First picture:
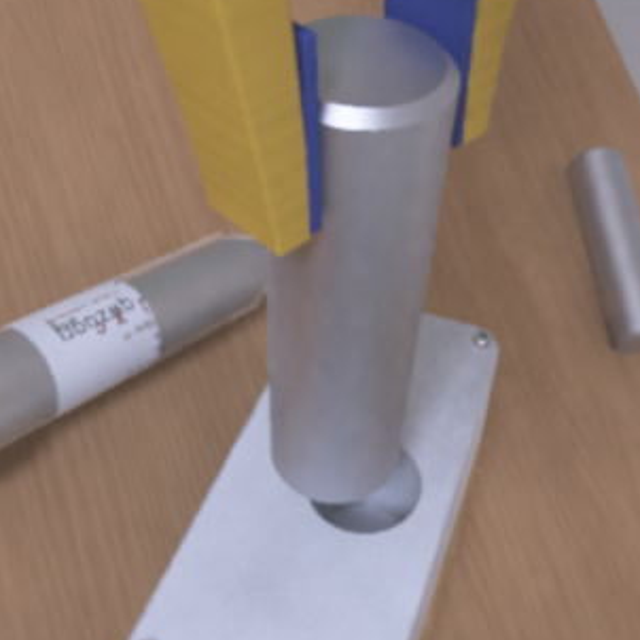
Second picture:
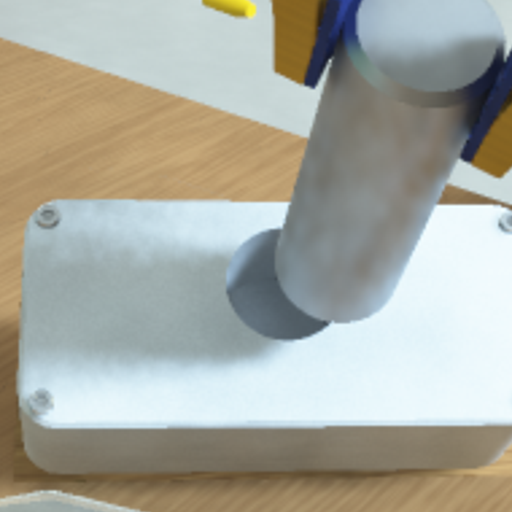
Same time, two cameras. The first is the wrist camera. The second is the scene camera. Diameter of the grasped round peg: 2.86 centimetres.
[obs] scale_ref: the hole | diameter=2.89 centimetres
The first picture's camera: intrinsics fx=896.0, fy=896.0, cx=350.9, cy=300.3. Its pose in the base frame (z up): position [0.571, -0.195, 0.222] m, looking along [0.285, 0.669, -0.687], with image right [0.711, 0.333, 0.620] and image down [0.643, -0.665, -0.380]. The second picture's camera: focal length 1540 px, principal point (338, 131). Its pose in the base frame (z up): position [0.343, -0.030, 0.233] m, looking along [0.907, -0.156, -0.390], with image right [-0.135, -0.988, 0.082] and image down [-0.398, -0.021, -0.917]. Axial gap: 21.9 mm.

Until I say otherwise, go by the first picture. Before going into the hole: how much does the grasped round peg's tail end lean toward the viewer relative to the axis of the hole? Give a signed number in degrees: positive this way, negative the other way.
1.3
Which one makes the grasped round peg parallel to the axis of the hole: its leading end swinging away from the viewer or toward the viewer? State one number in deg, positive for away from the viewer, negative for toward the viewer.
-1.3
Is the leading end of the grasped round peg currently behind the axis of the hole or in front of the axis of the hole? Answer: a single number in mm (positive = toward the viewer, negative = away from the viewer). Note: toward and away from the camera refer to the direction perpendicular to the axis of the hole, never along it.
7
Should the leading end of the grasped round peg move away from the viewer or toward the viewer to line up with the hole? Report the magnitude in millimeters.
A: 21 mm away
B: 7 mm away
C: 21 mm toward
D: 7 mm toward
B
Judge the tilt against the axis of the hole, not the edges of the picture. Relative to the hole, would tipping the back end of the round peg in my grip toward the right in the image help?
No
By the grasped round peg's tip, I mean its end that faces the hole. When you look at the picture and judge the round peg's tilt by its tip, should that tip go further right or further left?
The tip should go further right.
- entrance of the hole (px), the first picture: (363, 481)
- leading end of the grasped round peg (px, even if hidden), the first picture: (334, 451)
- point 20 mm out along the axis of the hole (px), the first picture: (366, 433)
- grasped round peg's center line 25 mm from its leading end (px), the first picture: (339, 382)
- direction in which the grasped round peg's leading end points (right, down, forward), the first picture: [-0.05, 0.69, 0.73]
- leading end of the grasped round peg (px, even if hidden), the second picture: (336, 267)
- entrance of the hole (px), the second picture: (285, 283)
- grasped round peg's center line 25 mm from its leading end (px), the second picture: (354, 219)
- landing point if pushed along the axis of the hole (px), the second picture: (322, 301)
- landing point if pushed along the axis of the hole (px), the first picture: (333, 504)
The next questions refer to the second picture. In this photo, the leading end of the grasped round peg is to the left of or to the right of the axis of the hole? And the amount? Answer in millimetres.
10 mm right
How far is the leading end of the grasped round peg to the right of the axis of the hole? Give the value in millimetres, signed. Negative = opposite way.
10
